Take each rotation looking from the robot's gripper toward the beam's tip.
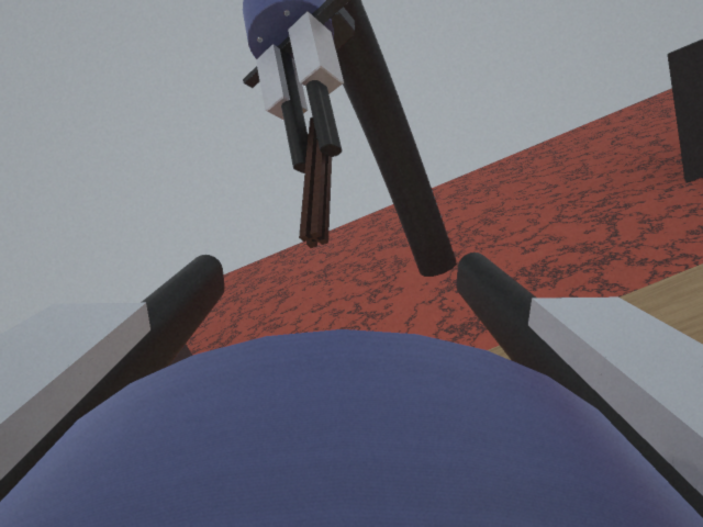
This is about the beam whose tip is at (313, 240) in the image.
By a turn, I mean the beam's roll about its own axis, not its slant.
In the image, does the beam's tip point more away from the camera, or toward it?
Toward
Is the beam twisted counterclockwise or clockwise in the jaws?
Counterclockwise
